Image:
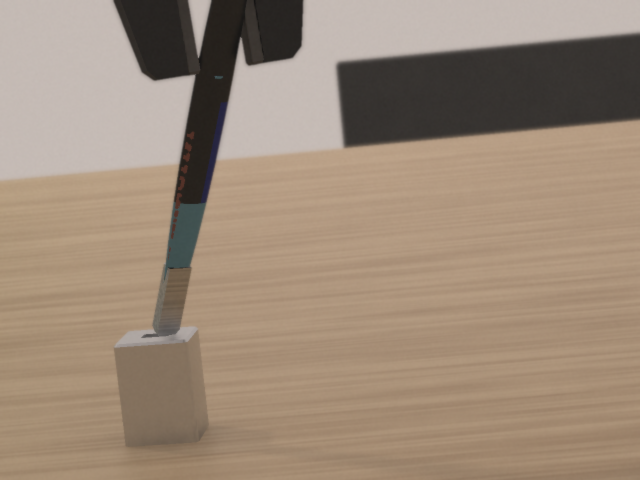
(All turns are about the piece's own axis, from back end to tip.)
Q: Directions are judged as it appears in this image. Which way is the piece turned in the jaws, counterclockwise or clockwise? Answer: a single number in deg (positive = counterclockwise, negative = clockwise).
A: 13.0
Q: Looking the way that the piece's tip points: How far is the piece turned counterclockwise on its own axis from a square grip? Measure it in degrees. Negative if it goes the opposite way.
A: 13.0
